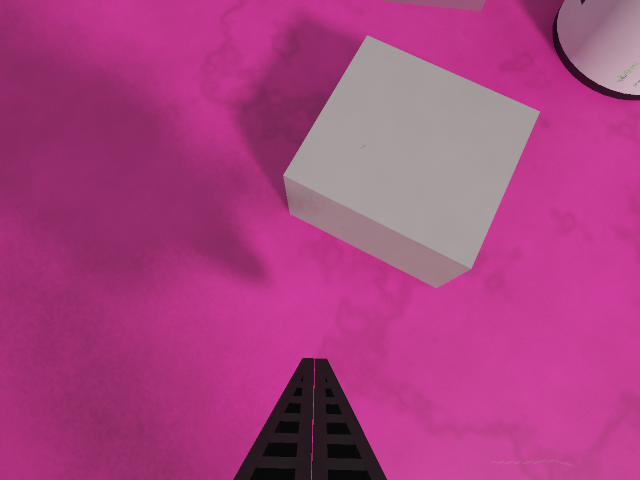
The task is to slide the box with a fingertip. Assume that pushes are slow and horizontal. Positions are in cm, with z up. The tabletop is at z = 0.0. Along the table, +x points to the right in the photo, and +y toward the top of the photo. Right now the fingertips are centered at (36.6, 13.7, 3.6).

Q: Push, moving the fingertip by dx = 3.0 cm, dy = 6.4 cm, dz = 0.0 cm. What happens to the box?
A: It slides along with almost no turn.

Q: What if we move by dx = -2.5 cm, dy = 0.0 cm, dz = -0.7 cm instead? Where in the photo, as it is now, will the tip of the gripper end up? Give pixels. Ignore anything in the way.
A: (245, 367)

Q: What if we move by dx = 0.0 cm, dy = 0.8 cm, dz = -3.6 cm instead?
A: (314, 346)

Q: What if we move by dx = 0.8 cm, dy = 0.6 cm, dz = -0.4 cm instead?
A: (336, 350)

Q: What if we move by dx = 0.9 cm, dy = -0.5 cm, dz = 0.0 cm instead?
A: (340, 382)

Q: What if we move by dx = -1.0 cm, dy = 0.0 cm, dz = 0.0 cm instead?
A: (287, 367)
